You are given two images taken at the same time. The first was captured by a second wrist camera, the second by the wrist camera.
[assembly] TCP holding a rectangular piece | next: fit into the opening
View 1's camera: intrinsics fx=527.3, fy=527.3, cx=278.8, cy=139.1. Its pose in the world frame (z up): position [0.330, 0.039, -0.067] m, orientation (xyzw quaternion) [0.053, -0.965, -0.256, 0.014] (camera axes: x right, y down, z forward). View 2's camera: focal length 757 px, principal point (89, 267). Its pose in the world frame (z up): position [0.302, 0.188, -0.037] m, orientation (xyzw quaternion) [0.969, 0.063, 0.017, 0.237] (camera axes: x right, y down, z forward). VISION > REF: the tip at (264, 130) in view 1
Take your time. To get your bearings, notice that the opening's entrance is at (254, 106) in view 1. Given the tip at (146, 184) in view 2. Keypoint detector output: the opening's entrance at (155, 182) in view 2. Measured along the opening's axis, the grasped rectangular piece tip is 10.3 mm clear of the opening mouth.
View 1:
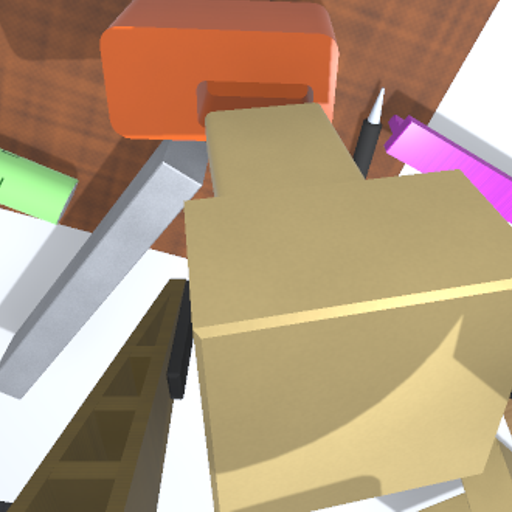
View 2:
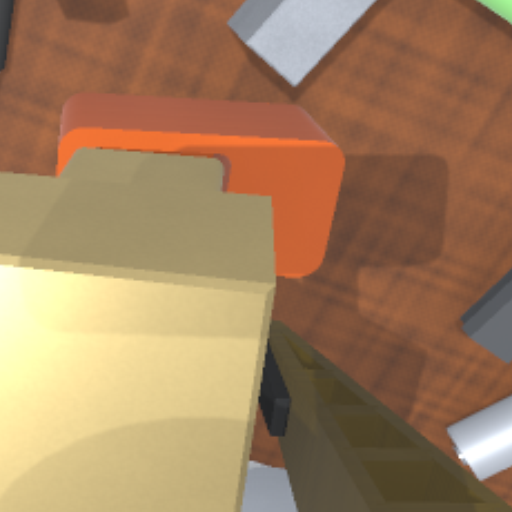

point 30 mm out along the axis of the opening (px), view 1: (250, 152)
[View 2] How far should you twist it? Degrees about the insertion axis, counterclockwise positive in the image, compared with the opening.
-2
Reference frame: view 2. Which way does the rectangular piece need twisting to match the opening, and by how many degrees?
Clockwise, 2°
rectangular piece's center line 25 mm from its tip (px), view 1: (280, 172)
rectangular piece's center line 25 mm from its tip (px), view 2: (131, 223)
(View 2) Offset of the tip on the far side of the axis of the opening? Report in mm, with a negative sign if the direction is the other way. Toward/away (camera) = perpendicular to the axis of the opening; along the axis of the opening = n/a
-4.2
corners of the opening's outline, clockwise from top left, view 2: (85, 146), (232, 154), (223, 216), (81, 209)
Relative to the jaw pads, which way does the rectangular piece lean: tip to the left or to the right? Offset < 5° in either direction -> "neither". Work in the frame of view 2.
right
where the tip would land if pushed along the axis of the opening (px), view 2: (143, 170)
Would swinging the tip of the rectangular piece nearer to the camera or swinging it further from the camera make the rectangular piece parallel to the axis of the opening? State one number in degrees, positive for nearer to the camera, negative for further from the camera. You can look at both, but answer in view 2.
3
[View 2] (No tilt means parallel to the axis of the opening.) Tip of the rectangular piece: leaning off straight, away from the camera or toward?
Away
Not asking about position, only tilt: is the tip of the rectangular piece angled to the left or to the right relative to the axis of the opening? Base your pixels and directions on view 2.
right
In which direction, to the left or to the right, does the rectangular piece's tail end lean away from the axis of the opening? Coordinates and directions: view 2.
left
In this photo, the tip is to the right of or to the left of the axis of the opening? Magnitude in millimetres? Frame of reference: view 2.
2.6 mm left
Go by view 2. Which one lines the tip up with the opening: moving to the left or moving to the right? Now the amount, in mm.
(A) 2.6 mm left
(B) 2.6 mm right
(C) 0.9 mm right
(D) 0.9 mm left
B
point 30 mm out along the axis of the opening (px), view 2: (166, 229)
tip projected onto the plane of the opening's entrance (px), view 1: (265, 115)
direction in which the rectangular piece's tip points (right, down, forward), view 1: [-0.20, -0.49, 0.85]
